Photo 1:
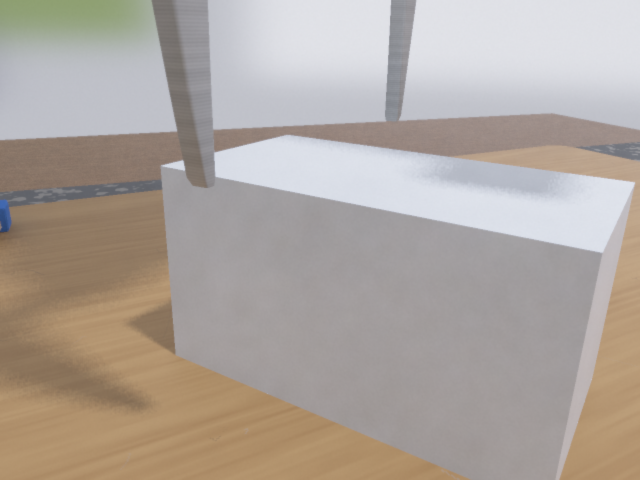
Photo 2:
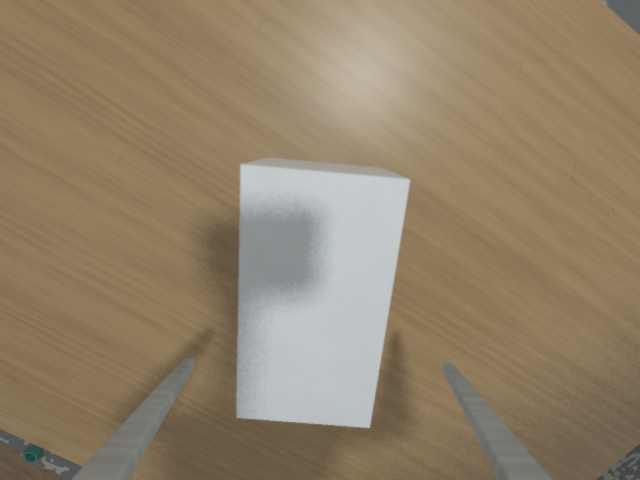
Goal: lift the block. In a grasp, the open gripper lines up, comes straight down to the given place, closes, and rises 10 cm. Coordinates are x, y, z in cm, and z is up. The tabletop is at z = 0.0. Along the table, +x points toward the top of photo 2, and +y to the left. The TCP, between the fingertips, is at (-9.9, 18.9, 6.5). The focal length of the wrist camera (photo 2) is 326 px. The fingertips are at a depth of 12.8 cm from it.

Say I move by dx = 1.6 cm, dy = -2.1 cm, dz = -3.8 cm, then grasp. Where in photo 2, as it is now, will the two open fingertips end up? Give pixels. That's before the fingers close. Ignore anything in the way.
(263, 285) and (462, 289)

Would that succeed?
No.

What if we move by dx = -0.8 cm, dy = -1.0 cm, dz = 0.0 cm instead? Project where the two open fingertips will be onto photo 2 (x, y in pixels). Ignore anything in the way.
(221, 379) and (465, 384)

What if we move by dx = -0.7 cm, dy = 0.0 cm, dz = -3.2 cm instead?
(220, 332) and (419, 336)

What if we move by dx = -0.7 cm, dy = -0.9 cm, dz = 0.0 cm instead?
(218, 376) and (463, 381)
